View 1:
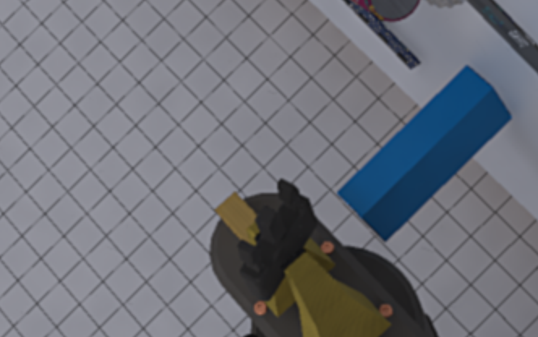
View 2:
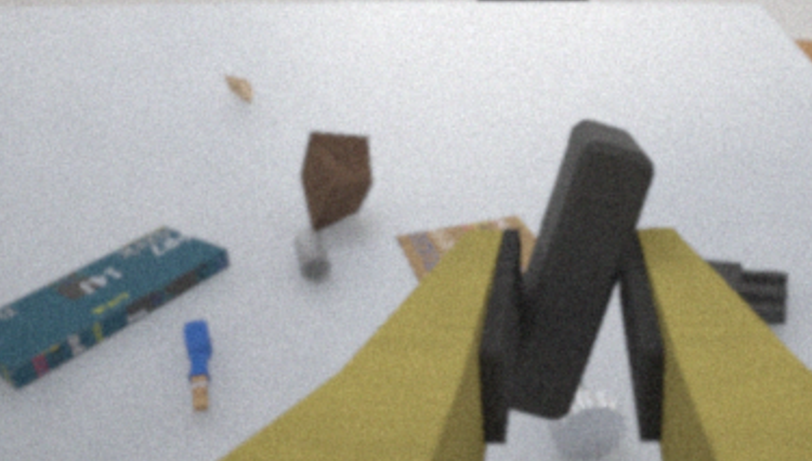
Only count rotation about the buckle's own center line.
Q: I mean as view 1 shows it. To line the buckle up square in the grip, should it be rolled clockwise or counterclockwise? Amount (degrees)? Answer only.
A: Clockwise, 19°
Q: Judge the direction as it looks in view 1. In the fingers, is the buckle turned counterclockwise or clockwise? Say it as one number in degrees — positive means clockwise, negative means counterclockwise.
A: -19
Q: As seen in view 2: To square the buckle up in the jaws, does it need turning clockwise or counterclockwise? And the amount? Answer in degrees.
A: Counterclockwise, 19°
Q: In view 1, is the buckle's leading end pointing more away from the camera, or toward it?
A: Toward
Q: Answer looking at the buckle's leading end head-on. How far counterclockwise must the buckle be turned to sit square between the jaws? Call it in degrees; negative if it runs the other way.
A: -19
